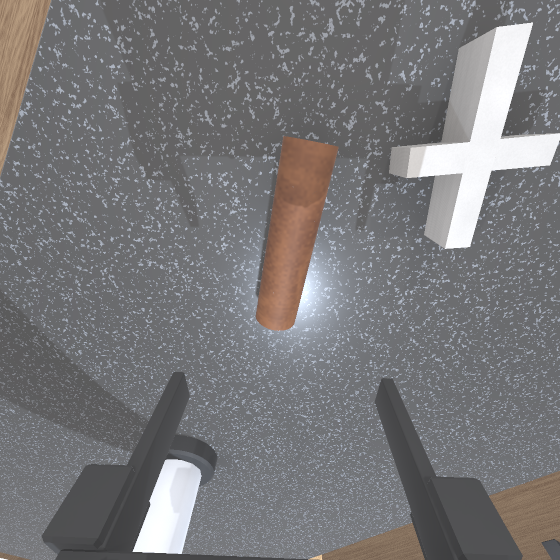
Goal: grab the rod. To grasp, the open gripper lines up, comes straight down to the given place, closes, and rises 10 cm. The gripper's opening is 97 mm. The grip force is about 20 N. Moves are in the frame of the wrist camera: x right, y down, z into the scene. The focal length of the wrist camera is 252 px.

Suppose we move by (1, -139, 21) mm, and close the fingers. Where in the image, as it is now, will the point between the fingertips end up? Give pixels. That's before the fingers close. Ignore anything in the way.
(283, 138)

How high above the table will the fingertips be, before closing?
11 mm

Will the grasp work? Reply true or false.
true
